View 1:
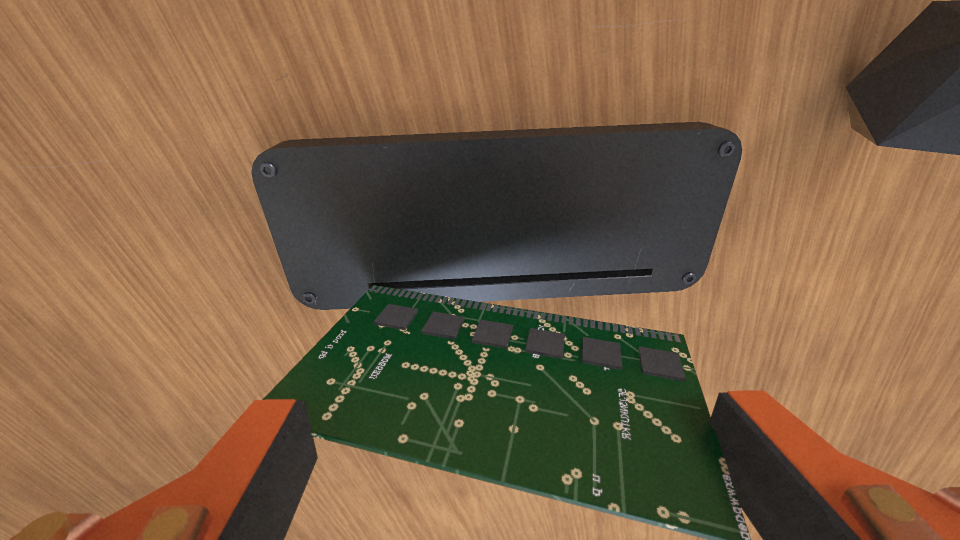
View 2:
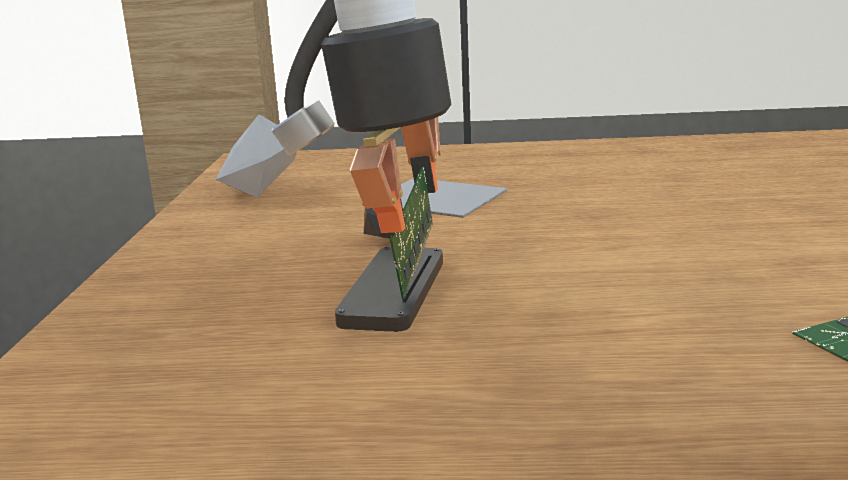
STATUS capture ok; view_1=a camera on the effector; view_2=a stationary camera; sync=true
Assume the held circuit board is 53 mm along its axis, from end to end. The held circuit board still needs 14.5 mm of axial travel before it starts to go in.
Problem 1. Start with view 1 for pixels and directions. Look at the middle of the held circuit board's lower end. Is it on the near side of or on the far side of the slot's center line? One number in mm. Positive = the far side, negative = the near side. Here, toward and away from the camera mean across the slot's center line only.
1.2

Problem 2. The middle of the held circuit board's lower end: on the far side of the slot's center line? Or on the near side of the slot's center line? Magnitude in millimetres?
1.2 mm to the far side
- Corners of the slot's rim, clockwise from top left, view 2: [428, 256], [431, 256], [405, 301], [402, 301]
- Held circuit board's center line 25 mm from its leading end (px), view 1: [497, 366]
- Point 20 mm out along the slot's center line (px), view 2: [416, 252]
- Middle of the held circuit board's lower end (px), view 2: [418, 259]
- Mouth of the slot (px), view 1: [511, 279]
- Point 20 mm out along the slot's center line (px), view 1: [519, 317]
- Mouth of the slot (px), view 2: [417, 277]
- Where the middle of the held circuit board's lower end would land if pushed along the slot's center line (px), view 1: [509, 283]
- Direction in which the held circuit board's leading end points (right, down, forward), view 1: [0.25, -0.47, 0.85]
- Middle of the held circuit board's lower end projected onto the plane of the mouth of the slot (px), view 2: [419, 277]
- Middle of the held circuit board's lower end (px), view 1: [514, 309]

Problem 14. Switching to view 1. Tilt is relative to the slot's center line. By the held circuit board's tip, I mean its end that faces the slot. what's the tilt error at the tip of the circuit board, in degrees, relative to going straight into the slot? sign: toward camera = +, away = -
-5.3°

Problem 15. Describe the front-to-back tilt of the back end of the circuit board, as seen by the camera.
Leaning toward the camera

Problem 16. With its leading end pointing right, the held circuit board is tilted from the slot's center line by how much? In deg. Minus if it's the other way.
16.2

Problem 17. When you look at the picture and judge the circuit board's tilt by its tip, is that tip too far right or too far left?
The tip is too far right.
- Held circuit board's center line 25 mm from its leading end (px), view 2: [413, 233]
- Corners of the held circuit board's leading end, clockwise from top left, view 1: [379, 285], [674, 332], [672, 337], [380, 289]

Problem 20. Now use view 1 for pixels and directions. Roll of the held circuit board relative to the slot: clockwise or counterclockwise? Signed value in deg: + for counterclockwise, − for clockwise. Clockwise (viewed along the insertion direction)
-2.8

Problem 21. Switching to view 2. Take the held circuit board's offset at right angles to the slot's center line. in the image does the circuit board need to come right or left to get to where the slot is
left

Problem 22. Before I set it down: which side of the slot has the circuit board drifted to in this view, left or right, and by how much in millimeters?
Right, 1.1 millimeters
